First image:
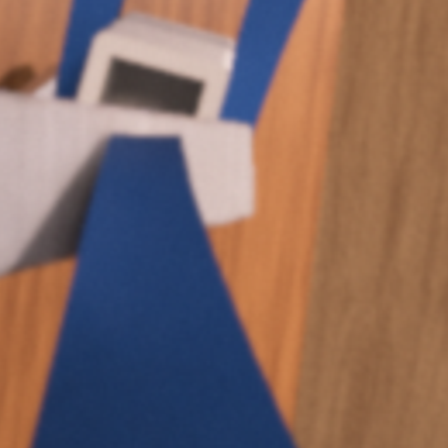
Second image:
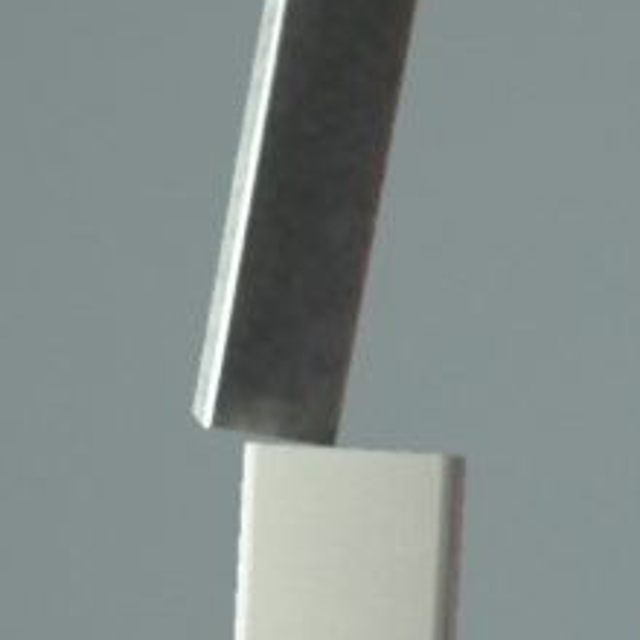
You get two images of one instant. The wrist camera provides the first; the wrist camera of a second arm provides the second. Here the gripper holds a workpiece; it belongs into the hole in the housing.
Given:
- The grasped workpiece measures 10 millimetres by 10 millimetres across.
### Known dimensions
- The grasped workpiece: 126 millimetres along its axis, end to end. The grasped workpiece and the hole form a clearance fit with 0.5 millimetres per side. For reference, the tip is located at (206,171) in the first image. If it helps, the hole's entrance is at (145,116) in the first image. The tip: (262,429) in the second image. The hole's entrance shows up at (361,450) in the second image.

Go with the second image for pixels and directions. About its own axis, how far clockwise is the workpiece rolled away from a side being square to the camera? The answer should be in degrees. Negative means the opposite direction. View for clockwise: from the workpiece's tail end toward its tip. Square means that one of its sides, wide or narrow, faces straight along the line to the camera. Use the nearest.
-8

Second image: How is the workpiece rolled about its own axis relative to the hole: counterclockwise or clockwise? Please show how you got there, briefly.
Across its tip, its midline runs from (197,418) to (325,440)
Matched to the hole, that would run from (198,417) to (326,442)
So it's rolled about 17° counterclockwise
So: counterclockwise

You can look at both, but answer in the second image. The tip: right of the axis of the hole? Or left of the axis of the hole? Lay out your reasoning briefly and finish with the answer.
Tip at (262,429), hole at (361,450)
Gap along the axis ≈ 1.2 mm
Pushed straight in, it lands at (261,445)
Its miss has a component of 99.7 px left
Scale that way ≈ 13.23 px/mm
Offset = 99.7 / 13.23 = 7.5 mm
So: left

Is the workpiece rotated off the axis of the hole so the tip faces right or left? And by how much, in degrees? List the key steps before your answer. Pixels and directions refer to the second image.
Tip at (262,429)
30 mm back along its center line: (332,44)
If it were straight, that would be at (283,43)
The difference has a component of 49.6 px right
At about 13.28 px/mm, that's 49.6 / 13.28 = 3.7 mm
Its tail end leans asin(3.7 / 30) = 7° that way, so its tip points left
So: left, 7°

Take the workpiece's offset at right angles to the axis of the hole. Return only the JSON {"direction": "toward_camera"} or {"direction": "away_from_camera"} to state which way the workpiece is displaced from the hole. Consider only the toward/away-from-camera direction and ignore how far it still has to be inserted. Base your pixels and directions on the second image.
{"direction": "away_from_camera"}

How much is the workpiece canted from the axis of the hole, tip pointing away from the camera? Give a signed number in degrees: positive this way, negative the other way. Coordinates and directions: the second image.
+5

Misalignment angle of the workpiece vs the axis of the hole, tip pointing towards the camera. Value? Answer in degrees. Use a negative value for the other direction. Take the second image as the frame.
-5
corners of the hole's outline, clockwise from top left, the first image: (111,54), (206,81), (179,177), (83,151)
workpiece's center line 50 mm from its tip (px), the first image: (129,175)
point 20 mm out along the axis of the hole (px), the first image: (135,134)
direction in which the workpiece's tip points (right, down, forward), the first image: [0.06, 0.17, 0.98]
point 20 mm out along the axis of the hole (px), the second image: (375,187)
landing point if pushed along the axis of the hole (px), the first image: (207,170)
